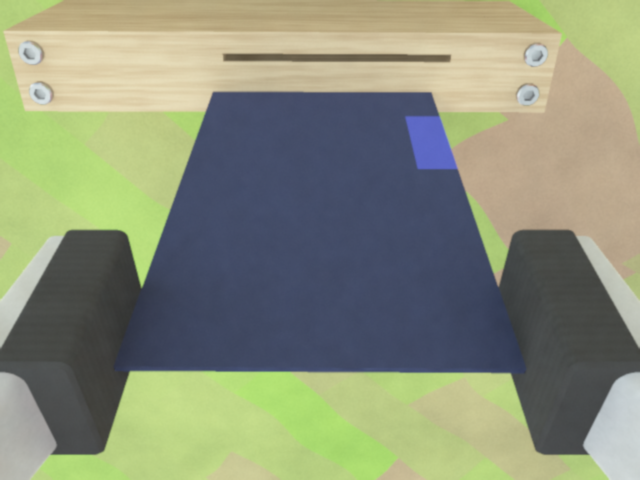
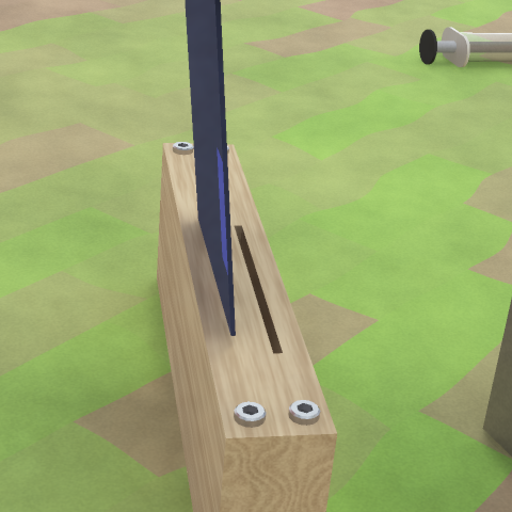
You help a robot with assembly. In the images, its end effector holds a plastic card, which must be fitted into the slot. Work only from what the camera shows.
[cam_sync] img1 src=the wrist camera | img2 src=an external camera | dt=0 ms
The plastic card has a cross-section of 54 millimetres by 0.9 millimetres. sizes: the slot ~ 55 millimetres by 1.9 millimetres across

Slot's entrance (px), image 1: [337, 57]
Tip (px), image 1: [322, 93]
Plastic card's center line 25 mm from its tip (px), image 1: [321, 142]
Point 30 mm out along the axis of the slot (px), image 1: [343, 98]
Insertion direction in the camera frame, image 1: [-0.02, -0.53, 0.85]
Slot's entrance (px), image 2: [256, 283]
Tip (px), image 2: [215, 272]
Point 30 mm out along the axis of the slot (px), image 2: [268, 153]
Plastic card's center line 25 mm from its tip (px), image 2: [209, 164]
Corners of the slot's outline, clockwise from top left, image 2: [234, 226], [242, 226], [282, 351], [272, 352]
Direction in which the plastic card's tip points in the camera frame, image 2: [-0.01, 0.89, 0.46]
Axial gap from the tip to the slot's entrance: 0.8 mm
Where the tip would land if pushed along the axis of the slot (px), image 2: [214, 275]
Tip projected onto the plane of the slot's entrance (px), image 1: [322, 92]
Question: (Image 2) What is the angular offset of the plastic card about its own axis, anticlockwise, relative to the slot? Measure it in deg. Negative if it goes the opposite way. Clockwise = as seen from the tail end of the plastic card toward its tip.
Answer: 1
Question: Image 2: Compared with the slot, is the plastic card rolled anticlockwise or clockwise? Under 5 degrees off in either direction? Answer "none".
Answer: none
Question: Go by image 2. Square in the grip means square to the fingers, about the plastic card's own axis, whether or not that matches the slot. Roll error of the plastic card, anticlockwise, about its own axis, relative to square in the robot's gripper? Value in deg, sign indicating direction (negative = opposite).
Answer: 0
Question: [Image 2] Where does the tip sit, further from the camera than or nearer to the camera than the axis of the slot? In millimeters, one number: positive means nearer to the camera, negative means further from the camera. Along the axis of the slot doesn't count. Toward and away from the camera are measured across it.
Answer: -2.0
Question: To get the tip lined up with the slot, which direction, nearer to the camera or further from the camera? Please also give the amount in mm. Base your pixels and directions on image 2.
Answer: 2.0 mm nearer
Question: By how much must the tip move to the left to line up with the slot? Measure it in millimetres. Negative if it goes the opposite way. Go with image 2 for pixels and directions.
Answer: -8.9
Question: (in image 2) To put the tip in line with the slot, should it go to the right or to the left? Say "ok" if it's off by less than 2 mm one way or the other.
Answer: Right
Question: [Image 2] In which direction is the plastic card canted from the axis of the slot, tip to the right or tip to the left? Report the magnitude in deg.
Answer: 6 degrees right
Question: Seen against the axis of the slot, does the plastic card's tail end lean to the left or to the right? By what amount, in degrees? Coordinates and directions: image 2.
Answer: 6 degrees left
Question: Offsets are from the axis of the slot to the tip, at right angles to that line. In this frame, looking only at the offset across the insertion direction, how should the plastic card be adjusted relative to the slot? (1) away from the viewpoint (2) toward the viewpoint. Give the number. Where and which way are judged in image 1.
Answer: 2
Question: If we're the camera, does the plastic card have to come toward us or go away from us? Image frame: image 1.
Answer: toward us
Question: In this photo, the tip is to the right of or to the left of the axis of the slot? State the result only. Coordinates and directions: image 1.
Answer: Left
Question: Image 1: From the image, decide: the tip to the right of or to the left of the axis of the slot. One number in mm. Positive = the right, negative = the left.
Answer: -4.6
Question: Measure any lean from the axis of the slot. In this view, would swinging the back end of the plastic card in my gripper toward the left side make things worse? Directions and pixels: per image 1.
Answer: Yes
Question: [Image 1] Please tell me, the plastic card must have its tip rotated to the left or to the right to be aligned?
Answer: To the left.
